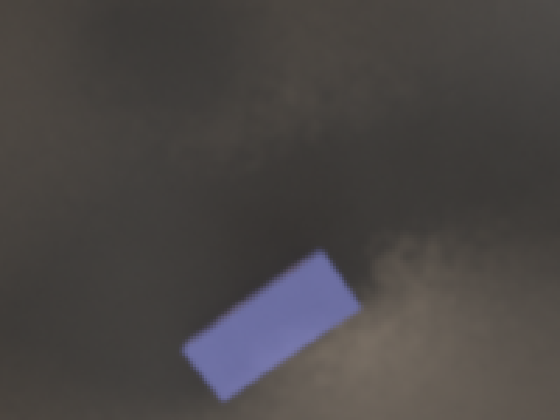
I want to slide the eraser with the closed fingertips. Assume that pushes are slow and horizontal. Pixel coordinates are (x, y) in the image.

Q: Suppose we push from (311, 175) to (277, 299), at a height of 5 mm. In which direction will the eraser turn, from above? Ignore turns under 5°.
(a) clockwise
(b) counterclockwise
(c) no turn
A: a
